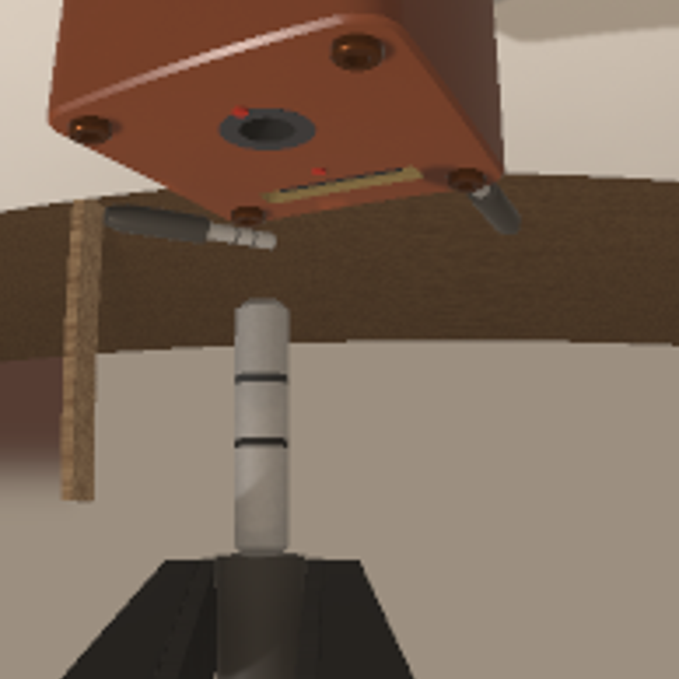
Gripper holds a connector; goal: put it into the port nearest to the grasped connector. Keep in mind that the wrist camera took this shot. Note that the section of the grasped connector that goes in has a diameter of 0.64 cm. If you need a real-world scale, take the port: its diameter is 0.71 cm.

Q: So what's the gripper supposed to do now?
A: It's lined up and straight, so push it straight in.
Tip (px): (262, 303)
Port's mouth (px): (267, 130)
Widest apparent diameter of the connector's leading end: 37 px
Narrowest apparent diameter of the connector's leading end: 9 px
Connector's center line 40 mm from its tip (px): (261, 639)
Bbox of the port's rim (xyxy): [238, 117, 295, 141]
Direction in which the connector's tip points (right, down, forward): [0.00, -1.00, -0.04]
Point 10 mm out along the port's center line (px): (265, 201)
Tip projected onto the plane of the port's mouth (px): (266, 129)
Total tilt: 0 deg
